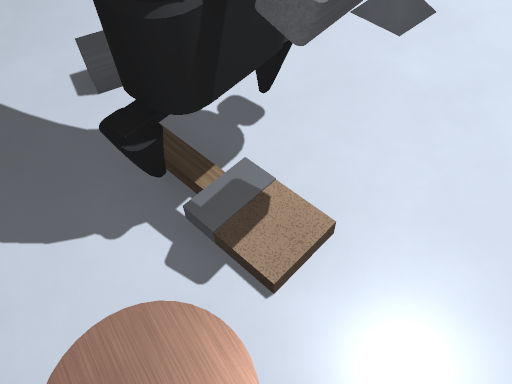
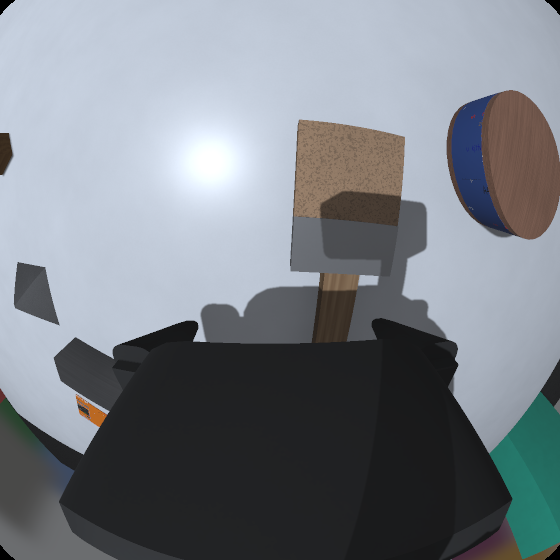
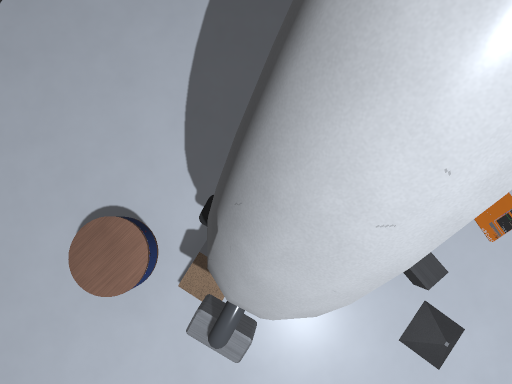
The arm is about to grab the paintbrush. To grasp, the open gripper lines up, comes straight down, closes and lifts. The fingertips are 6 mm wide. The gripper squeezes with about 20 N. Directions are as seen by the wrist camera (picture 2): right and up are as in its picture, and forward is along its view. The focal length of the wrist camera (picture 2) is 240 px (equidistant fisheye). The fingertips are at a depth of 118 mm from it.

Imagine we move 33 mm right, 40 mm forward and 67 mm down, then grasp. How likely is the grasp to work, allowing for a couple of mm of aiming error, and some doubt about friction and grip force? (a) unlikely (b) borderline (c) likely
a
